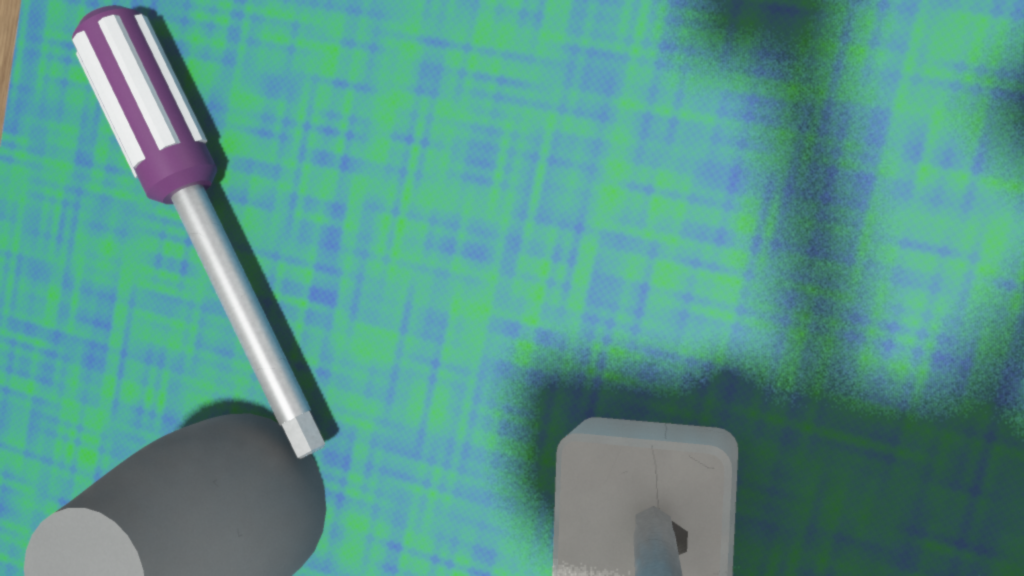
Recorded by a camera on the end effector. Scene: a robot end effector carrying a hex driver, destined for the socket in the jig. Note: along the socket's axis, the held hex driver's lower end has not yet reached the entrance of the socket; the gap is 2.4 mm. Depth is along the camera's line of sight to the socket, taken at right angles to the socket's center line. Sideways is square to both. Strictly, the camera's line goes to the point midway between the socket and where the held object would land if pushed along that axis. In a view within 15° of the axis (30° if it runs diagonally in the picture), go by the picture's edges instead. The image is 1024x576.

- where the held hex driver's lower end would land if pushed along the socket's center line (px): (654, 521)
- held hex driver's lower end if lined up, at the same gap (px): (668, 542)
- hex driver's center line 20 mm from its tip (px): (656, 553)

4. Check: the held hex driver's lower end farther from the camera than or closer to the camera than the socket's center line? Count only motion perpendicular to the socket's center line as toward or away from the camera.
closer

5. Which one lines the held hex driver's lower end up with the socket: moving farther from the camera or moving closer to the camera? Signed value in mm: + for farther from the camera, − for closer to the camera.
2.0

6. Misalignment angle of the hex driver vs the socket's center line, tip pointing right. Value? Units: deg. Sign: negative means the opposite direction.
-9

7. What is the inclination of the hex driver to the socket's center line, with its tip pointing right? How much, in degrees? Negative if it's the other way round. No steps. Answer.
-9
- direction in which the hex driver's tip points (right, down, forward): [0.10, -0.06, 0.99]

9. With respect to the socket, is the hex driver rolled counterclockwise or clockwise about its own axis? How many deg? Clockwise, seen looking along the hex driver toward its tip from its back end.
0°

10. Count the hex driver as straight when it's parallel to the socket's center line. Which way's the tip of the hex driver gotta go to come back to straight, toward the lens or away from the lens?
Toward

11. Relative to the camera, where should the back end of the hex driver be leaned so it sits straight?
Away from the camera
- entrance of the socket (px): (669, 539)
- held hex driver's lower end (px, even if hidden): (652, 524)
